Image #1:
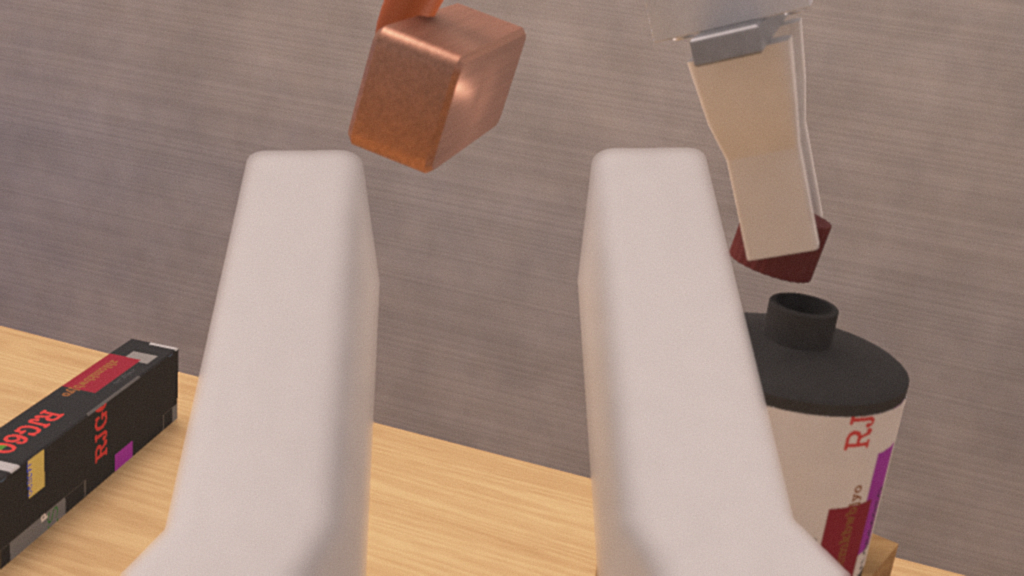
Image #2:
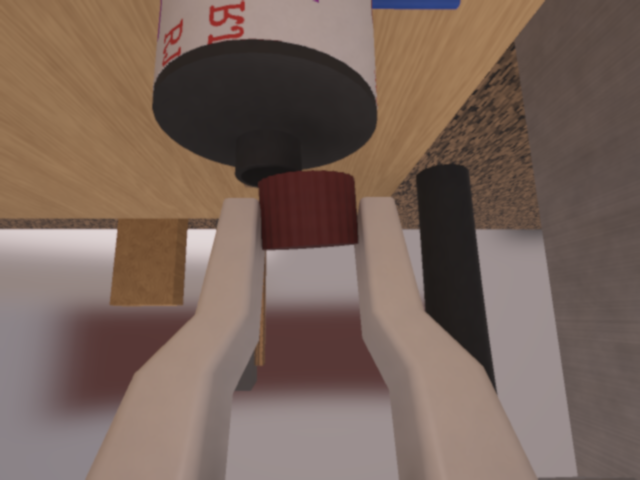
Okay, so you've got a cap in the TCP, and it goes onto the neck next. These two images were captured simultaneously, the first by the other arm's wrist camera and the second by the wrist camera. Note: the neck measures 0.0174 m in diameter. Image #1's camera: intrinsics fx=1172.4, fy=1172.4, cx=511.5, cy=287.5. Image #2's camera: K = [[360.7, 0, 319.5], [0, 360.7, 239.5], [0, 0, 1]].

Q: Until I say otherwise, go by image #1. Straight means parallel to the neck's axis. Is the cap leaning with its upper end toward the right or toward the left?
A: Its upper end is leaning toward the right.
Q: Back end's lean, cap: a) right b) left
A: a
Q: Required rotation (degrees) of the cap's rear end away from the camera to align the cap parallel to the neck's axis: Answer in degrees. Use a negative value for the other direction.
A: -3.2
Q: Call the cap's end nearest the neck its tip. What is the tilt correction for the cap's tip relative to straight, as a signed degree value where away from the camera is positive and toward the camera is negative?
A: +3.2°
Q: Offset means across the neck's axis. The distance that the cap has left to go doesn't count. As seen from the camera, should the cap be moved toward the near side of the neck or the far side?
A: near
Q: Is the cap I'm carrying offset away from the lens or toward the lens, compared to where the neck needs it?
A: It's offset away from the lens.
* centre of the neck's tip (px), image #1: (804, 304)
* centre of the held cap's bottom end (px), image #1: (769, 265)
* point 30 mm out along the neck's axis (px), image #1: (828, 188)
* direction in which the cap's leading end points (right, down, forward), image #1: [-0.27, 0.91, 0.32]
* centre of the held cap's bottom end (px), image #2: (306, 182)
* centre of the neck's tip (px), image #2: (268, 178)
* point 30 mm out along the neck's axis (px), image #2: (267, 294)
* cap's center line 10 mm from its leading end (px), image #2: (309, 225)
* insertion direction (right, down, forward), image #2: [-0.02, -0.98, 0.20]
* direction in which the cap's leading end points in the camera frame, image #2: [-0.07, -1.00, 0.05]
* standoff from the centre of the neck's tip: 5 mm
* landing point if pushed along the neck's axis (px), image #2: (306, 161)
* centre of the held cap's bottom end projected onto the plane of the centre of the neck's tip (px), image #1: (765, 284)
